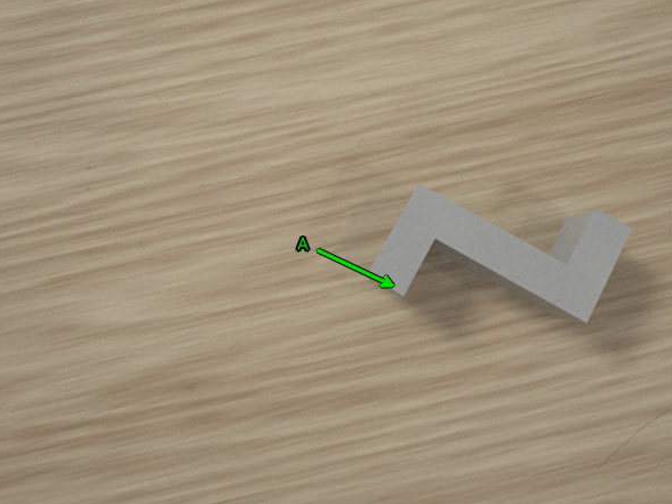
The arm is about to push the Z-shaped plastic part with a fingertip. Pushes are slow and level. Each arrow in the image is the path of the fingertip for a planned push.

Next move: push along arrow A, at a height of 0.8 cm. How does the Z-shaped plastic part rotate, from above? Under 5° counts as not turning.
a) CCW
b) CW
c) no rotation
a
